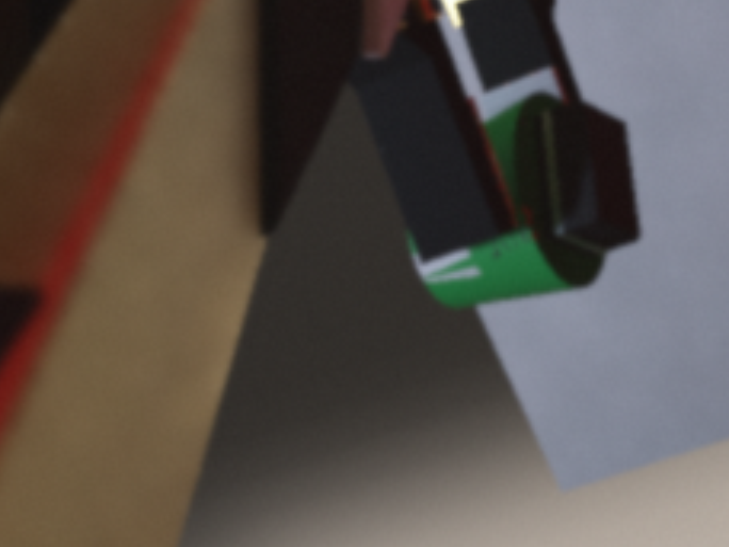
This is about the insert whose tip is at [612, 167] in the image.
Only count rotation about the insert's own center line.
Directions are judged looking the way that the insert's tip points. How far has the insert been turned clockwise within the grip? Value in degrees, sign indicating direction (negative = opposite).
-28.4
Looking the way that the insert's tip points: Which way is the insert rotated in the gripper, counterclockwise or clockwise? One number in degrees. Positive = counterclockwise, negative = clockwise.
28.4
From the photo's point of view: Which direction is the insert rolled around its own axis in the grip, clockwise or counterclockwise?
Clockwise
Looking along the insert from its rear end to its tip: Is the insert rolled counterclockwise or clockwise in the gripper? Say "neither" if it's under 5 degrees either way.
Counterclockwise
